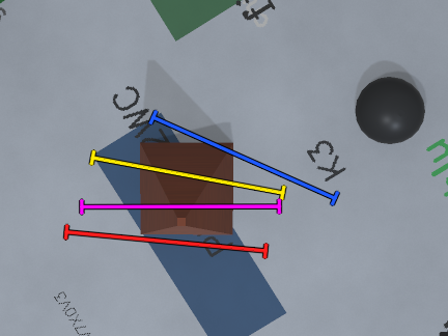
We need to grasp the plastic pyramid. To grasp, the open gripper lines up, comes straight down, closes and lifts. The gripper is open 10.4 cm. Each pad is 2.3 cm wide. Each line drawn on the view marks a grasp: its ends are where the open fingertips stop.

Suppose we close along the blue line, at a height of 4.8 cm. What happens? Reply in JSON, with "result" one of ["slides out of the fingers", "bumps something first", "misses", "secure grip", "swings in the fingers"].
{"result": "misses"}
